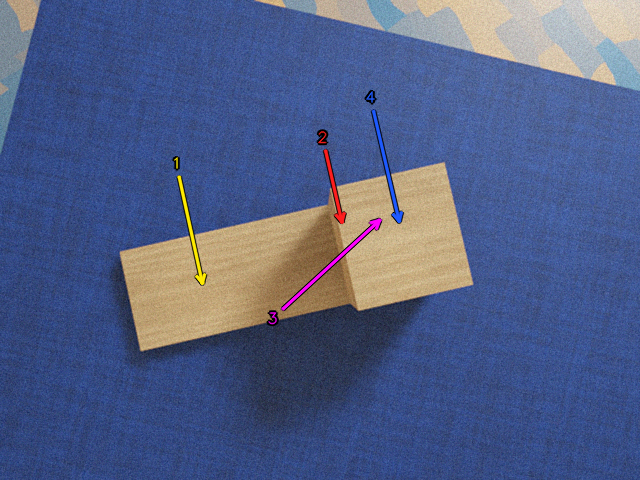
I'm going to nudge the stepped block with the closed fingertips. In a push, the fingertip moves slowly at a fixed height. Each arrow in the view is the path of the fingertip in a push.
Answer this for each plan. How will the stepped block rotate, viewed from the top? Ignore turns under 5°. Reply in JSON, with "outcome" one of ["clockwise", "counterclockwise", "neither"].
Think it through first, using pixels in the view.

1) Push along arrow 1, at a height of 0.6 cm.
Center of mass: (350, 250)
Path: (179, 176) to (202, 283)
Looking along the push, its line passes 6.2 cm right of the center of mass.
Pushing on the right turns it counterclockwise.
Answer: {"outcome": "counterclockwise"}
